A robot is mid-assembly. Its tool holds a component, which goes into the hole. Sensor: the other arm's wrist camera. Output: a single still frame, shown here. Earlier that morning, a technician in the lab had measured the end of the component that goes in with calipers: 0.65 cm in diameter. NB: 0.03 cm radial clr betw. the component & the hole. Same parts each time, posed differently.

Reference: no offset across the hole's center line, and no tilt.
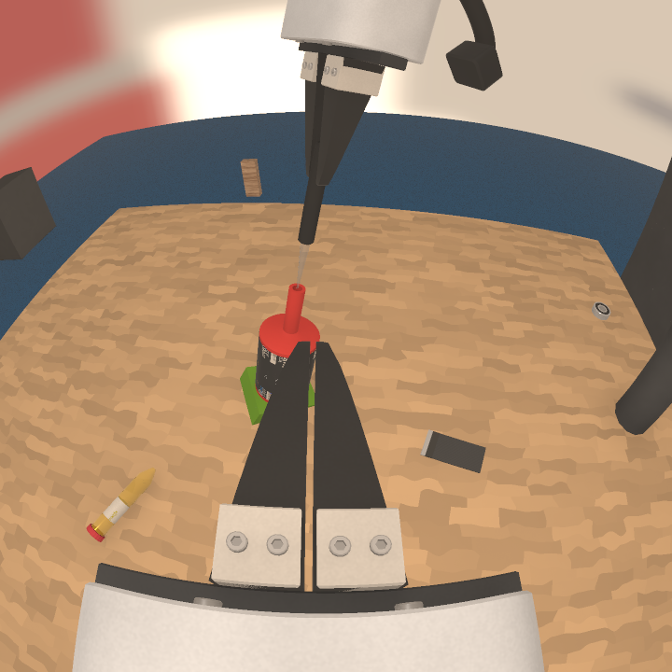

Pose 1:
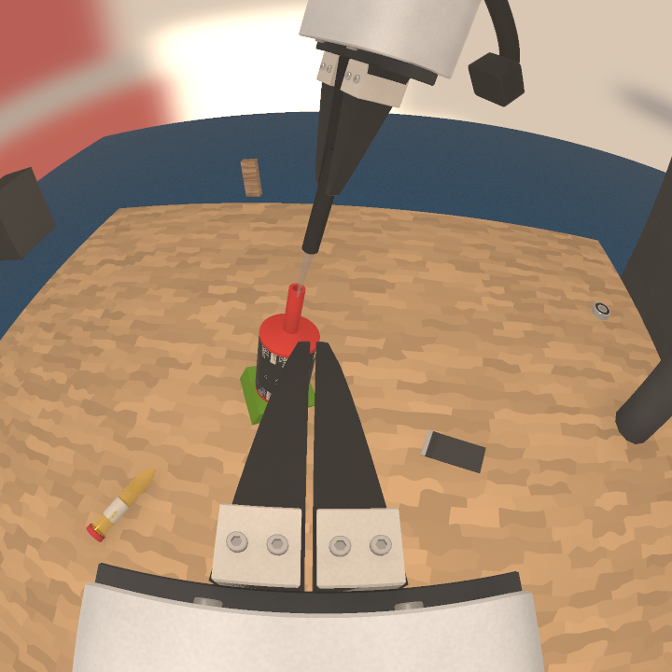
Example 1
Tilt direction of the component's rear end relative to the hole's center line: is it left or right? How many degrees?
right, 4°
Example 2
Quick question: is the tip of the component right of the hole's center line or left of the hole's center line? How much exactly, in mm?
right, 1.0 mm
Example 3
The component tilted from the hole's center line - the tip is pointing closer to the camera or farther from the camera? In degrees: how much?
farther, 1°
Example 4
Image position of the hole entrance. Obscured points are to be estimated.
(297, 288)

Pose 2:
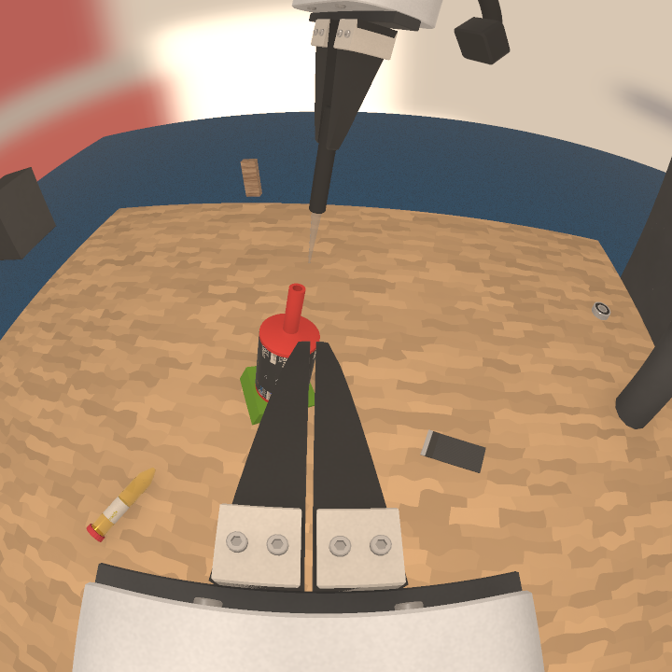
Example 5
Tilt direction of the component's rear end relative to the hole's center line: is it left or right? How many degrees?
left, 2°
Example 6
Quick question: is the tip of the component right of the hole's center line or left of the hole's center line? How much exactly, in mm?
right, 4.9 mm
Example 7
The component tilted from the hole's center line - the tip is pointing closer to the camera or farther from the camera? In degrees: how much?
closer, 3°
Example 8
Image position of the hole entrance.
(297, 288)

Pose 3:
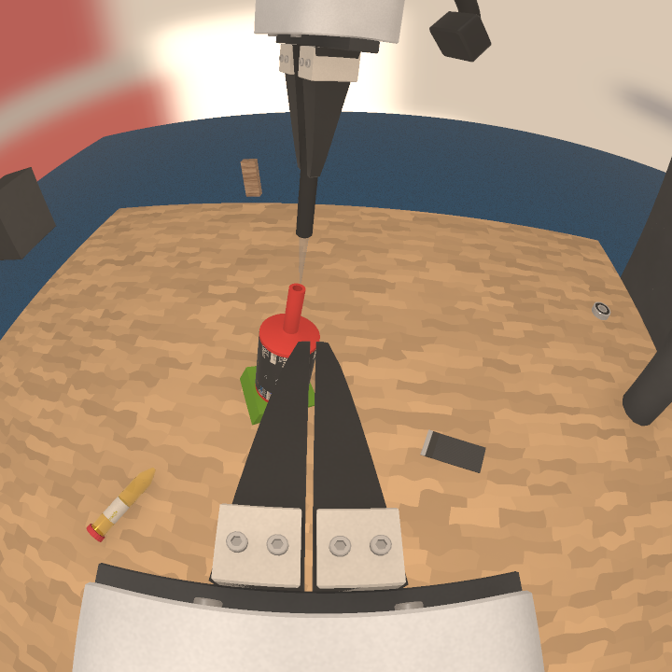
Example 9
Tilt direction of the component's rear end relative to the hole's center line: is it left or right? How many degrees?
left, 5°
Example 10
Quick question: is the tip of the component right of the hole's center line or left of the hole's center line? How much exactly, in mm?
right, 1.4 mm
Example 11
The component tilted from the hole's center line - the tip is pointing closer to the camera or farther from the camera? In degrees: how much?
farther, 1°
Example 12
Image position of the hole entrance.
(297, 288)

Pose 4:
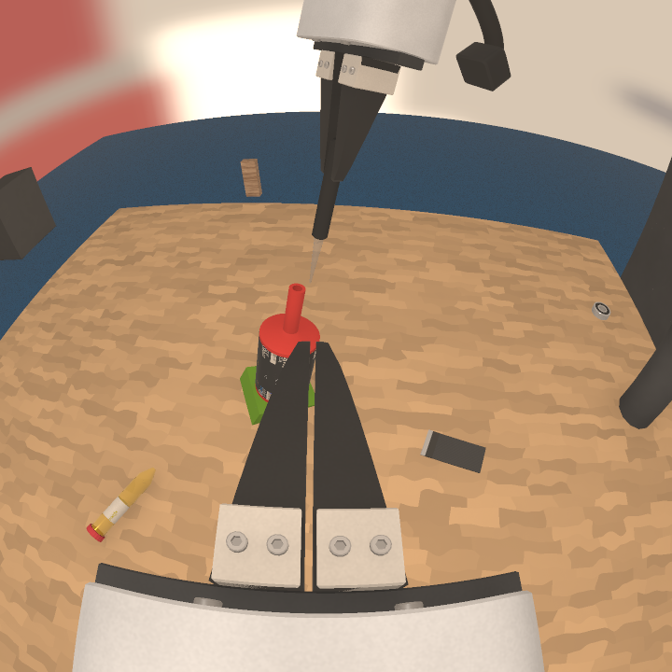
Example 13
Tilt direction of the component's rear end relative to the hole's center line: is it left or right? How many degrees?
0°
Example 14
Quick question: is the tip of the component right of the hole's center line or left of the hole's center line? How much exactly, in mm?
right, 8.2 mm
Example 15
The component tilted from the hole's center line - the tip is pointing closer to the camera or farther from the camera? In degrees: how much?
0°
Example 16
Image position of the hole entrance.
(297, 288)

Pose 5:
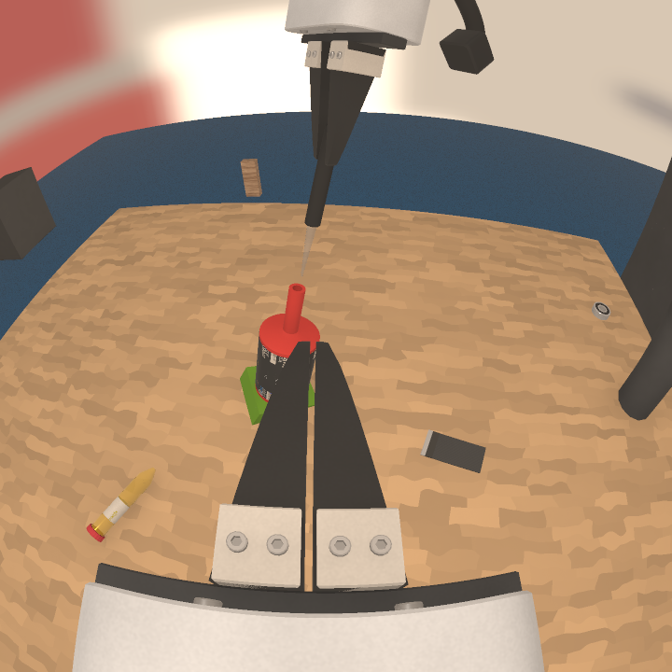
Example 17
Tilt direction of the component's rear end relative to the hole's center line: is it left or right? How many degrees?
right, 1°
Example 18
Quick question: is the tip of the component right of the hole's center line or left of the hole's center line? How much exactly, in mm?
right, 1.5 mm
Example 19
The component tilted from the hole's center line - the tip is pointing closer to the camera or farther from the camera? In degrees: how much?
closer, 9°
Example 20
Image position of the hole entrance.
(297, 288)

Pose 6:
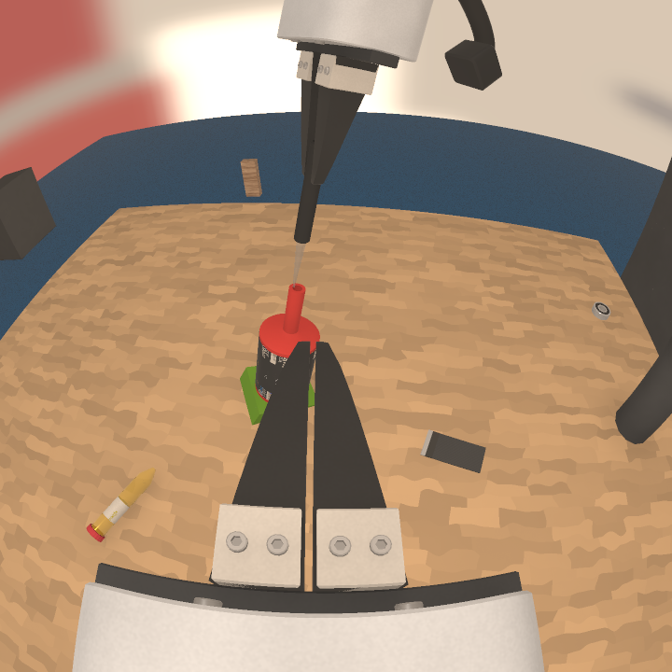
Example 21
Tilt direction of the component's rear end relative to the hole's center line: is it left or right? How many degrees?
0°
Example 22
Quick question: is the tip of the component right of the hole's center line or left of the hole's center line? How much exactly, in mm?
left, 2.7 mm
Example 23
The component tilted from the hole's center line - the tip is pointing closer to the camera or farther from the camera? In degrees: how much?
0°
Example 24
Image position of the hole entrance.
(297, 288)

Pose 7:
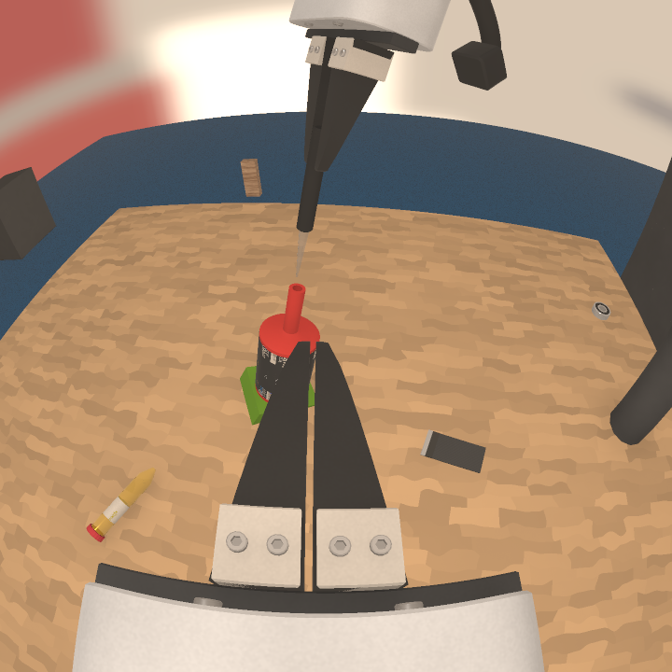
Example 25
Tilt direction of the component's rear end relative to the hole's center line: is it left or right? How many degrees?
left, 1°
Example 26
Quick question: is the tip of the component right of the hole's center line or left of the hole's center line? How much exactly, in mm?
left, 1.8 mm
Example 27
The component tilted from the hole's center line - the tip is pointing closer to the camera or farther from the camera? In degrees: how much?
farther, 2°
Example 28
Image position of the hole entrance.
(297, 288)
